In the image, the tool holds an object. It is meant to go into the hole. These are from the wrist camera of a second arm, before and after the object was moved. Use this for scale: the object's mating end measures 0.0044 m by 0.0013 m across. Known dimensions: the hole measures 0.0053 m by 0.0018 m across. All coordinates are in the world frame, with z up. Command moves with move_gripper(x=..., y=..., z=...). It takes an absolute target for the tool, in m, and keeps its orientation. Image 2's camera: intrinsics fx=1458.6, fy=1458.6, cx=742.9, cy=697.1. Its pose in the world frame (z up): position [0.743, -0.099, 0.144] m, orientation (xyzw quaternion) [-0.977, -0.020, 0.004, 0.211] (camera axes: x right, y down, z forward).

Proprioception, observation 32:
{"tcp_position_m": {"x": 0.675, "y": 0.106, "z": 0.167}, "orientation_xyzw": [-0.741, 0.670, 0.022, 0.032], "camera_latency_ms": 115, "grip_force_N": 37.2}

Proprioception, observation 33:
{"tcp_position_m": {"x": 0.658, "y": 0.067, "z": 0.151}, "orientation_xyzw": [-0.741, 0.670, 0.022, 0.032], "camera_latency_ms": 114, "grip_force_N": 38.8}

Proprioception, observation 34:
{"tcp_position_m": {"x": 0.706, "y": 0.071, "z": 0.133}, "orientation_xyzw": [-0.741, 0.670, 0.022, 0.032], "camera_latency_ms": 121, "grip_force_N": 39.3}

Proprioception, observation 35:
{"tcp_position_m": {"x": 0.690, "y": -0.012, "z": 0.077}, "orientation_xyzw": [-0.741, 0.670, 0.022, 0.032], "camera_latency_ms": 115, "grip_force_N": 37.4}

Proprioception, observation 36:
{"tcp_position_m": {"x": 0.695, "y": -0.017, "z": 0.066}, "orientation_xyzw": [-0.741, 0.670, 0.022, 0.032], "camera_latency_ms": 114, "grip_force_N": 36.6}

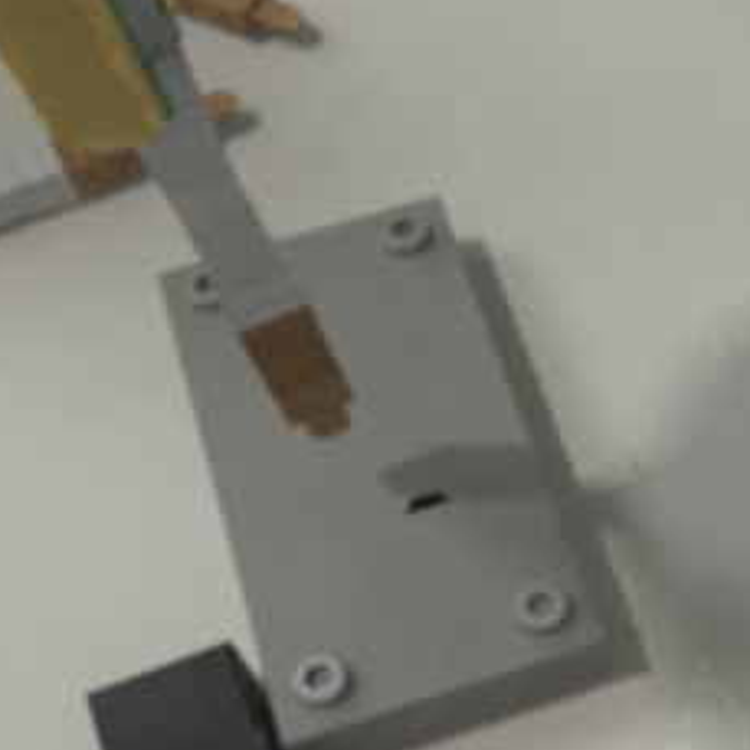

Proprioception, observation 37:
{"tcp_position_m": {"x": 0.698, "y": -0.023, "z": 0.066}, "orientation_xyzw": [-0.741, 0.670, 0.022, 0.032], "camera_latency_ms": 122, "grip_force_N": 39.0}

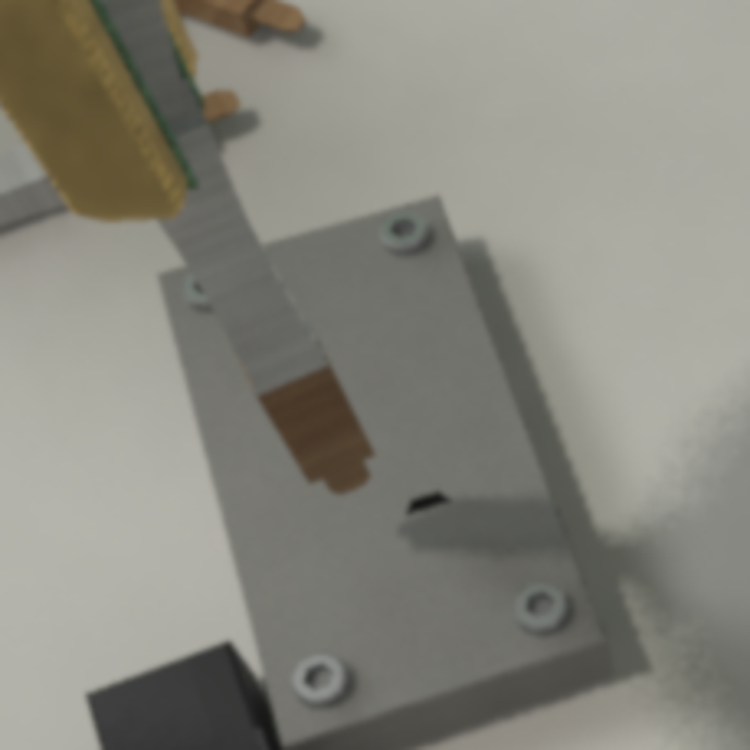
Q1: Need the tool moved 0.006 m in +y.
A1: move_gripper(x=0.698, y=-0.017, z=0.066)
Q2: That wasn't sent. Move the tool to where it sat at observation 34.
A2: move_gripper(x=0.706, y=0.071, z=0.133)
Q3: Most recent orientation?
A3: [-0.741, 0.670, 0.022, 0.032]
